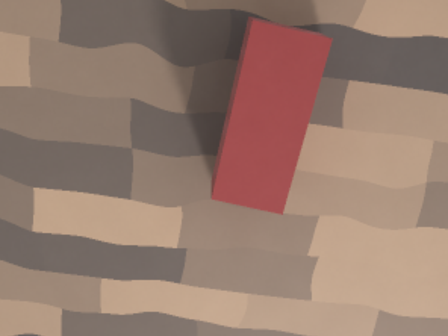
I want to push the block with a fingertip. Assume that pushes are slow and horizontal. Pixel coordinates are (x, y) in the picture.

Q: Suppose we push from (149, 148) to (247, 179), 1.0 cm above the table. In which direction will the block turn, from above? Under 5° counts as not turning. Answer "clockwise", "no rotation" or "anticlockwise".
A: anticlockwise

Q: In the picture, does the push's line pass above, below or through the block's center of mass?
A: Below it

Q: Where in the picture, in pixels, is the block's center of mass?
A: (265, 116)
